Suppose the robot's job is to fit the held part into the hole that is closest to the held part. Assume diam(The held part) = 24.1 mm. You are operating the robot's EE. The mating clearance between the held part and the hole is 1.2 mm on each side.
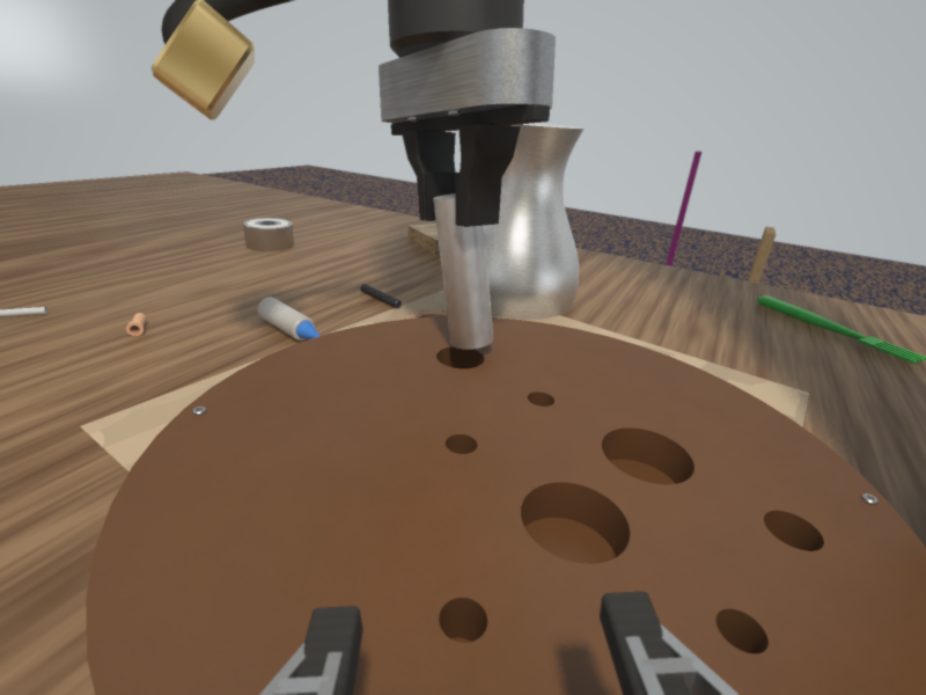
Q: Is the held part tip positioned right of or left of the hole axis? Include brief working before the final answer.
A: Tip at (472, 340), hole at (460, 357)
Gap along the axis ≈ 6.6 mm
Pushed straight in, it lands at (471, 351)
Its miss has a component of 10.1 px right
Scale that way ≈ 1.8 px/mm
Offset = 10.1 / 1.8 = 5.6 mm
Answer: right

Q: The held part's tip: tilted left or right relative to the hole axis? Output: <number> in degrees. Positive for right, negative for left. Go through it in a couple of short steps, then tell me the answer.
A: Tip at (472, 340)
50 mm back along its center line: (462, 251)
If it were straight, that would be at (480, 252)
The difference has a component of 17.1 px left
At about 1.94 px/mm, that's 17.1 / 1.94 = 8.8 mm
Its rear end leans asin(8.8 / 50) = 10° that way, so its tip points right
Answer: 10

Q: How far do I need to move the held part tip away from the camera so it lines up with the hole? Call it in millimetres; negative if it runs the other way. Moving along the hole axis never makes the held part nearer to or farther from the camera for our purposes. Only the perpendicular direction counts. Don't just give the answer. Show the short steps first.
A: Tip at (472, 340), hole at (460, 357)
Gap along the axis ≈ 6.6 mm
Pushed straight in, it lands at (471, 351)
Its miss has a component of 6.9 px farther from the camera
Scale that way ≈ 0.81 px/mm
Offset = 6.9 / 0.81 = 8.5 mm
Answer: -8.5

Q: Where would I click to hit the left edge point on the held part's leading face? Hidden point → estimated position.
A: (450, 342)

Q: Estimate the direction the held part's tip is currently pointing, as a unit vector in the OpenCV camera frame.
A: [0.10, 0.92, 0.38]

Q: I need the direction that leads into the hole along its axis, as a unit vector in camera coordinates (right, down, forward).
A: [-0.07, 0.90, 0.44]
